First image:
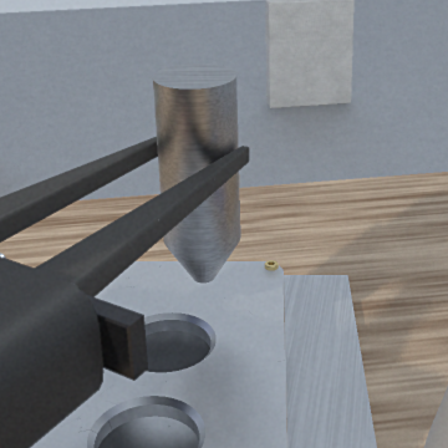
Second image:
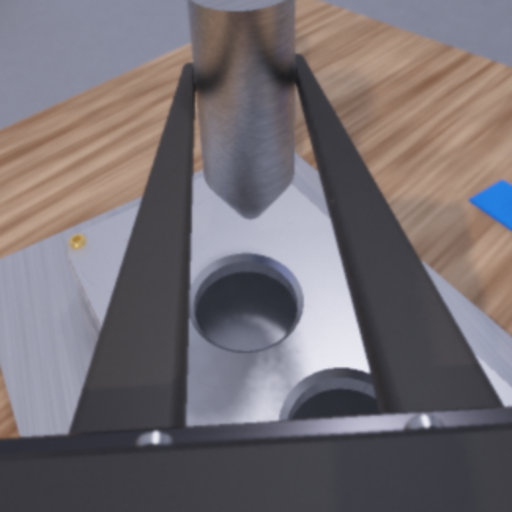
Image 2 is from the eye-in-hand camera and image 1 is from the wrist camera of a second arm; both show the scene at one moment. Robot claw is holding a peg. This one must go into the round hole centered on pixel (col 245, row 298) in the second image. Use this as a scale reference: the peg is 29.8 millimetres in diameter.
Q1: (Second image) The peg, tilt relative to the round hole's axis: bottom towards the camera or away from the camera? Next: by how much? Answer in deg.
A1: 1° away
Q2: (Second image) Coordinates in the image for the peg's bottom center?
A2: [250, 210]
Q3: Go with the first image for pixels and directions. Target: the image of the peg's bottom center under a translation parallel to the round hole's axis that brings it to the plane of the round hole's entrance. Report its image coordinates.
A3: [205, 316]
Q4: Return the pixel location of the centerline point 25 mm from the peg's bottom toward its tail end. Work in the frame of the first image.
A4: [201, 221]
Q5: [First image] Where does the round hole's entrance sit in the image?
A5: [166, 340]
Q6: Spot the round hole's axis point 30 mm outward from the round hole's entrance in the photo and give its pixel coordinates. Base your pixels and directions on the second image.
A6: [240, 232]
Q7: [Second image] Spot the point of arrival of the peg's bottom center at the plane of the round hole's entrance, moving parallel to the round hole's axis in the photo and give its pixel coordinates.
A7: [252, 248]
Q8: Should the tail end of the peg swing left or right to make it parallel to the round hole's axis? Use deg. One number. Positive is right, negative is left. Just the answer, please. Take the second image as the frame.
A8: -1
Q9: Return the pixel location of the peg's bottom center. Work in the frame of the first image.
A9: [204, 277]
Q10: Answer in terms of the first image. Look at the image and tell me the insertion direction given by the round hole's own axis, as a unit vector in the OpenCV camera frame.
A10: [0.02, 0.93, 0.36]
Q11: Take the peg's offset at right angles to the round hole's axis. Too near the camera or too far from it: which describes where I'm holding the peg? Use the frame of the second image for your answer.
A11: Too far from it.
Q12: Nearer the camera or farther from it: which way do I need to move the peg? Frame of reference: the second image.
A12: Nearer the camera.
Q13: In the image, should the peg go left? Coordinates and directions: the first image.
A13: Yes
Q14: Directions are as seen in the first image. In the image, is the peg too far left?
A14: No
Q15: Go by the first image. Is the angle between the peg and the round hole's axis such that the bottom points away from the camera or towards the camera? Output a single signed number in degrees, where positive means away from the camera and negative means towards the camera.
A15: 1
